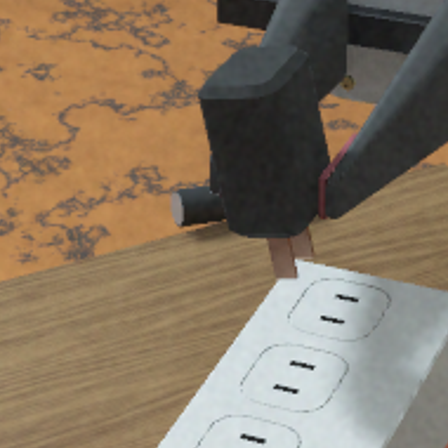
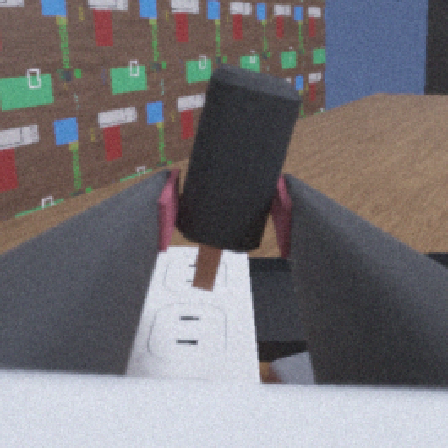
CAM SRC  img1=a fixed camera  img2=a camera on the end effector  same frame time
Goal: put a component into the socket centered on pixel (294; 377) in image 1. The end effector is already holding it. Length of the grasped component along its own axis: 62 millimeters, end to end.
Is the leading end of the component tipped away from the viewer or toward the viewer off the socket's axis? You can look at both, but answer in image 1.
Toward
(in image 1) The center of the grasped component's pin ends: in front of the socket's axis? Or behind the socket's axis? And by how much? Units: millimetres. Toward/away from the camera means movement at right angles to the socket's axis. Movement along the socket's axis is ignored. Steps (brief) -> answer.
Image 1: leading end at (295,268), socket at (294,377)
Image 2: leading end at (202,277), socket at (188,329)
Let g be the gap along the axis, d the offset away from image 1's camera, and s the offset to the right in image 1
s ≈ 0.1 mm
In image 1 it looks 30.2 mm out along the axis: 0.82 g + 0.57 d = 30.2
In image 2 it looks 14.0 mm out along the axis: 0.82 g - 0.54 d - 0.16 s = 14.0
Solving: g = 26.7 mm, d = 14.6 mm
So: 14.6 mm behind
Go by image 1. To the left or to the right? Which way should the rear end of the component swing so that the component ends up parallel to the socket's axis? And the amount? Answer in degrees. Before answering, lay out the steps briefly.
Leading end at (295,268)
50 mm back along its center line: (260,105)
If it were straight, that would be at (297,109)
The difference has a component of 37.1 px to the left
At about 3.75 px/mm, that's 37.1 / 3.75 = 9.9 mm
Its rear end leans asin(9.9 / 50) = 11° that way, so its leading end points to the right
So: 11 deg right
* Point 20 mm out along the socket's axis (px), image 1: (294,316)
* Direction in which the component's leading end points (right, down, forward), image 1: [0.25, 0.91, 0.32]
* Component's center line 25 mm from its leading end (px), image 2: (223,199)
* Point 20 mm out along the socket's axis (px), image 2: (189,274)
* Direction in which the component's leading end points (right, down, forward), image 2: [-0.24, 0.95, 0.18]
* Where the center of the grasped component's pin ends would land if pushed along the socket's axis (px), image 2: (201,358)
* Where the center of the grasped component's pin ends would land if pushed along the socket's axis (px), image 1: (294,347)
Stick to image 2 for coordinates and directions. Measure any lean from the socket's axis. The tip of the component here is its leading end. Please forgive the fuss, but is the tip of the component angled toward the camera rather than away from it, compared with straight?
No
